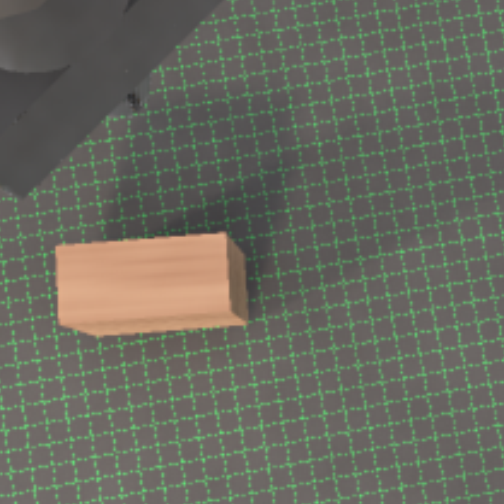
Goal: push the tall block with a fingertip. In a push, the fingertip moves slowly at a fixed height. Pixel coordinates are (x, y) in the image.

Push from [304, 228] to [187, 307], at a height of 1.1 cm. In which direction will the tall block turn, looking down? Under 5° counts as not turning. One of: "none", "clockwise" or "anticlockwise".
clockwise

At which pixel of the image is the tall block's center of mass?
[157, 287]
